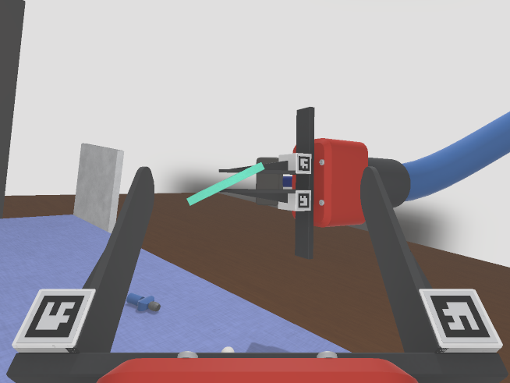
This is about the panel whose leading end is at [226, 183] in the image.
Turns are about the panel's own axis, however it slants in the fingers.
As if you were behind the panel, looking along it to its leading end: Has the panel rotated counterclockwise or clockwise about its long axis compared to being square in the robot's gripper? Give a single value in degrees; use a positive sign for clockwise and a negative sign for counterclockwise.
27
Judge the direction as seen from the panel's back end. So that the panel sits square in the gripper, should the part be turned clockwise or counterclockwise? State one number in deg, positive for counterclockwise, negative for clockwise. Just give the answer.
27
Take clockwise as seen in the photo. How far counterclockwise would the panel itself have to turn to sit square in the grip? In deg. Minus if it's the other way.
-27
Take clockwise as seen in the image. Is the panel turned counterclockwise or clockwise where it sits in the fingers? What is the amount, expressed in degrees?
counterclockwise, 27°
